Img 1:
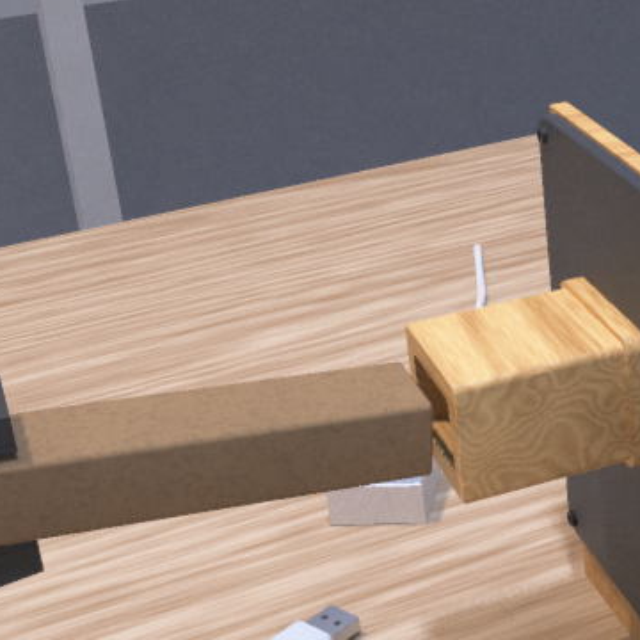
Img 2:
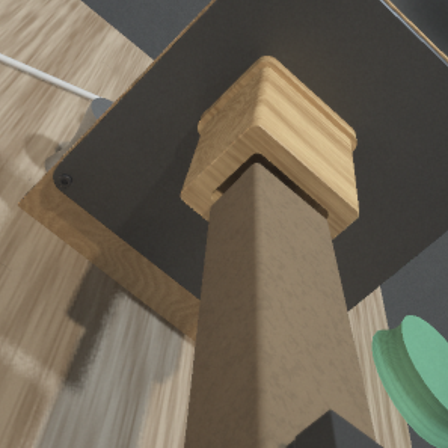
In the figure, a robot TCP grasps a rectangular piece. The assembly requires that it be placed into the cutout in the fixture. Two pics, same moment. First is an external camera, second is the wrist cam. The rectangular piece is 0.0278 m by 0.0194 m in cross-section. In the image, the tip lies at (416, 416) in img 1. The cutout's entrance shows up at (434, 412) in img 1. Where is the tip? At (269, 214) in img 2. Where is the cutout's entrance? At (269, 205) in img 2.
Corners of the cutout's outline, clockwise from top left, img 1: (413, 352), (447, 400), (455, 474), (421, 423)
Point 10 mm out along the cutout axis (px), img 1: (395, 421)
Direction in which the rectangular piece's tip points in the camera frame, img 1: [0.91, -0.09, 0.41]
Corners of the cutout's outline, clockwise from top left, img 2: (207, 196), (257, 150), (331, 214), (281, 257)
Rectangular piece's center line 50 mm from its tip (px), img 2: (276, 335)
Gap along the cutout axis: 4.6 mm
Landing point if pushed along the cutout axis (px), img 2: (270, 205)
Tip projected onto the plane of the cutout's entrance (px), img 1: (434, 412)
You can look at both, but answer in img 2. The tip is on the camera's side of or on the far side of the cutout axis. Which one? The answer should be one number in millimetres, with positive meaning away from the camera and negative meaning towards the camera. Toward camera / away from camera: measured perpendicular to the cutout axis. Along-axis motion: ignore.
0.0
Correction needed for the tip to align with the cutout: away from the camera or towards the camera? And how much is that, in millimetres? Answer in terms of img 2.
0.0 mm
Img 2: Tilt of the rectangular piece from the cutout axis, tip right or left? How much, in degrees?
Left, 5°
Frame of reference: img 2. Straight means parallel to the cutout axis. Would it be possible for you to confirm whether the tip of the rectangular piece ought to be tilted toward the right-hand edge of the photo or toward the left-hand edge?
It ought to be tilted toward the right-hand edge.
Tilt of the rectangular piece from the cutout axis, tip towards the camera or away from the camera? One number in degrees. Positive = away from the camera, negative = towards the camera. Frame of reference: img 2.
5
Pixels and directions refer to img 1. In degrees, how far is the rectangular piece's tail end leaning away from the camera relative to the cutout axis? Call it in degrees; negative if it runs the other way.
-4
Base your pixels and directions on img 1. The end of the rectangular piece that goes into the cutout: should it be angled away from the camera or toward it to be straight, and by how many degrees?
Toward the camera, 4°
